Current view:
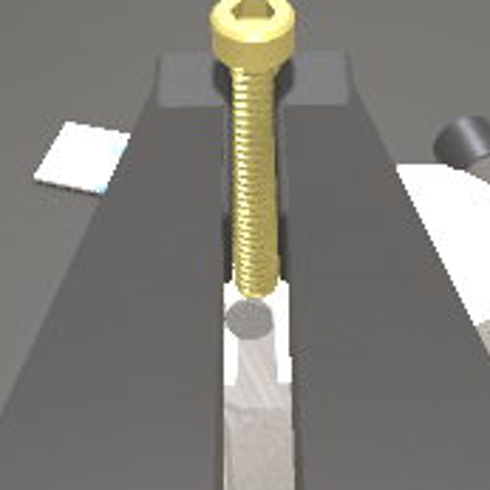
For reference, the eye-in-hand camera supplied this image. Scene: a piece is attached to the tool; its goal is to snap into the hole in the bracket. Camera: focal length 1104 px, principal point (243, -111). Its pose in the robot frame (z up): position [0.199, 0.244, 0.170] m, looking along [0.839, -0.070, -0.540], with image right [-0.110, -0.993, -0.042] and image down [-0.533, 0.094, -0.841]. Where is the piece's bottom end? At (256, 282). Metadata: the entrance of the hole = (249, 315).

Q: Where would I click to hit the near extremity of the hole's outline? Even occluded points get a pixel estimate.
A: (250, 336)
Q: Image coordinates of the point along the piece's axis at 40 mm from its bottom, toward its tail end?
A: (253, 43)
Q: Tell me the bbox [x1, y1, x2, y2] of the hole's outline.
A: [225, 295, 273, 336]
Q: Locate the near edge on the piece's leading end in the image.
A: (257, 300)
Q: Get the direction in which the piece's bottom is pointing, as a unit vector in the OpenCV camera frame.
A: [0.02, 0.86, 0.52]
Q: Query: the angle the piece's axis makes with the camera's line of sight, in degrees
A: 39 degrees
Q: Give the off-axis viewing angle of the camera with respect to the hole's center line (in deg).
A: 36 degrees
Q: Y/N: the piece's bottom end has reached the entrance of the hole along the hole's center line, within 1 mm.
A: no
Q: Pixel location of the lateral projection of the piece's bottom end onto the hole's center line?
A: (247, 282)
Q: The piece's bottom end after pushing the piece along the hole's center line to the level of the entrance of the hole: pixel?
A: (258, 315)
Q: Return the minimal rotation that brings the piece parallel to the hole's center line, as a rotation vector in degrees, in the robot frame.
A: [-2, -1, 0]
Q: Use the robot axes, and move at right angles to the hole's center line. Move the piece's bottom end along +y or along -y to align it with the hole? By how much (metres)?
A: +y, 0.001 m
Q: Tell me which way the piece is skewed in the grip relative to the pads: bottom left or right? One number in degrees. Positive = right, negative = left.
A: 0
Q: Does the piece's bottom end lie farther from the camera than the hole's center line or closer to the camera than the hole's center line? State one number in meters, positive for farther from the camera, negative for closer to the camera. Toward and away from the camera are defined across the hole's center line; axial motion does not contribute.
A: 0.000
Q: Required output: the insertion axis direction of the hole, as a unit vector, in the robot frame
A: [0.00, 0.00, -1.00]
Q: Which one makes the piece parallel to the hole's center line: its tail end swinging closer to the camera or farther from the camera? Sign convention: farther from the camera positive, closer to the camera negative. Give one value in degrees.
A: -2
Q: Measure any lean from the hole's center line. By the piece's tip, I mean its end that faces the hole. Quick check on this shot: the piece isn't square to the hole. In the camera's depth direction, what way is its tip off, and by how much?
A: Toward the camera, 2°
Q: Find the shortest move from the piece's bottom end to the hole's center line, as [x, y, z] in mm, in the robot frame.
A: [0.1, 1.2, 0.0]
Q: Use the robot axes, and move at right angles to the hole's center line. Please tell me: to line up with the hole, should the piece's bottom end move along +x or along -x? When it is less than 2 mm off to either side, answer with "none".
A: none
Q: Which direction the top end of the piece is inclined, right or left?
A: It is inclined to the right.
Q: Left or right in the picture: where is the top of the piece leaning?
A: Right
